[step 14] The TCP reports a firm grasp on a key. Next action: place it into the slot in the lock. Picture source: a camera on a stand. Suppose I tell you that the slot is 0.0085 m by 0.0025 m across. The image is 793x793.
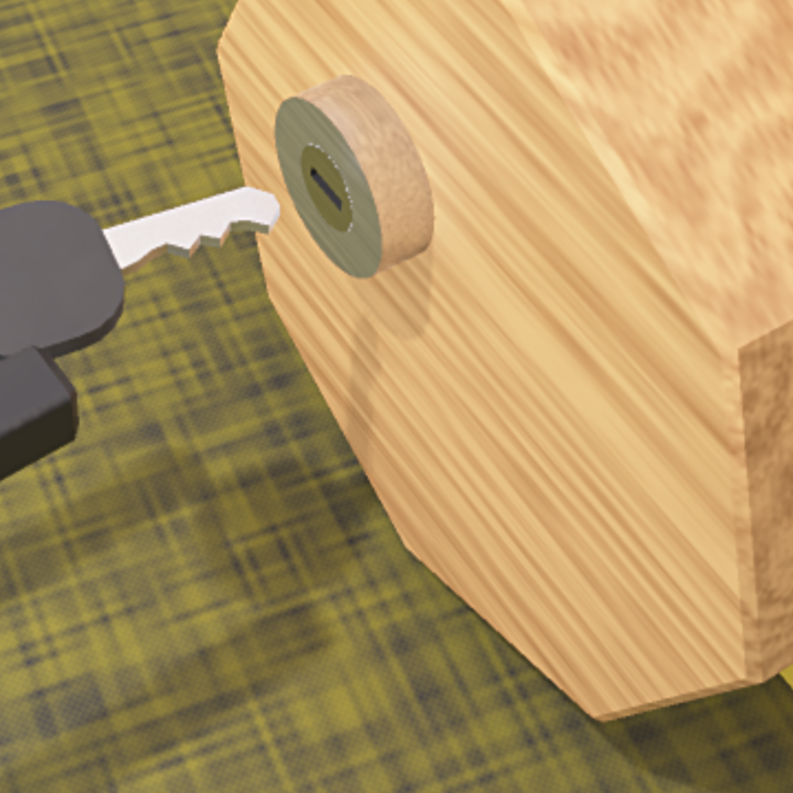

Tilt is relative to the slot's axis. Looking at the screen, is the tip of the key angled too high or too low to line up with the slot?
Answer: Too low

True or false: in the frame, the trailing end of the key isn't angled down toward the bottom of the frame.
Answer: True

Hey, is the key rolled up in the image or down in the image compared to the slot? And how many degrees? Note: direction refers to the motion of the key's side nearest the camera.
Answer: 0.0°

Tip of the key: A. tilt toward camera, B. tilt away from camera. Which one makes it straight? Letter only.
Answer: B

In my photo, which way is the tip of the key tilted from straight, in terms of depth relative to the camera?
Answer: Toward the camera

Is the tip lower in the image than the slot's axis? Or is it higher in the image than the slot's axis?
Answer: Higher

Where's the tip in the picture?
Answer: (276, 205)

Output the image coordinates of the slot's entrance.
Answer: (326, 188)

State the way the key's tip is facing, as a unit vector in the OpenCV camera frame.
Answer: [0.93, -0.27, 0.25]

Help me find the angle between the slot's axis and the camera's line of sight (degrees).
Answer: 67.0°

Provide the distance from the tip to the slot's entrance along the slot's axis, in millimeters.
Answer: 8.4 mm

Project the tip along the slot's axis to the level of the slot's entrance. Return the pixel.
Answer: (323, 184)

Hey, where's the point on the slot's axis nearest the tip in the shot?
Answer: (279, 209)
